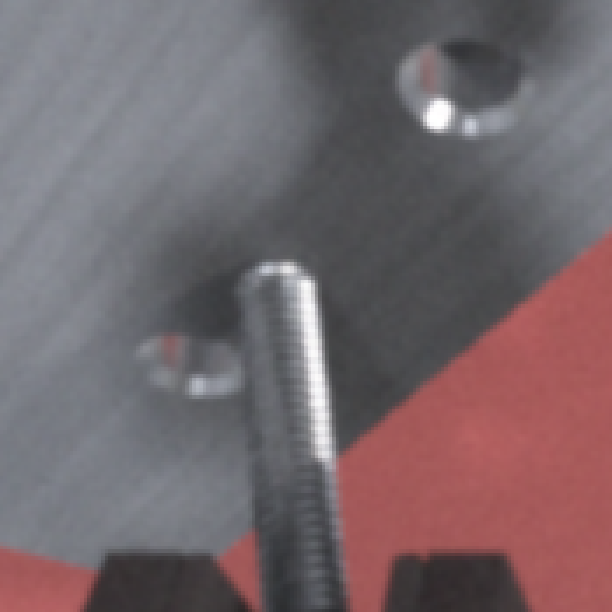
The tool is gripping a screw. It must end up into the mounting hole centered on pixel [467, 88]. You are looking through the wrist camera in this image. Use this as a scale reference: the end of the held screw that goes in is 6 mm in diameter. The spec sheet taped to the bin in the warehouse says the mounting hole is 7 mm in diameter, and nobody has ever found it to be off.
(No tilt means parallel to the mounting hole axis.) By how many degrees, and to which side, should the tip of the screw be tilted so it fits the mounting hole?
11.8° to the right

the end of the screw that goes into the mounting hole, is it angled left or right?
left

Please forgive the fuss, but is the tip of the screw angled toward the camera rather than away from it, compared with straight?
No

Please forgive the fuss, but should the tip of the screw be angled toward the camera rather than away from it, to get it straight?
Yes

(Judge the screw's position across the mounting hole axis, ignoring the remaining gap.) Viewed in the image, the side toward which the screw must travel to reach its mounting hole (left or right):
Right

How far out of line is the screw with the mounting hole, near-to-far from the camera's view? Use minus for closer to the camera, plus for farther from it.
+25.2 mm

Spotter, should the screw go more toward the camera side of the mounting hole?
Yes

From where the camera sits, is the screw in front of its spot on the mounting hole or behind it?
behind
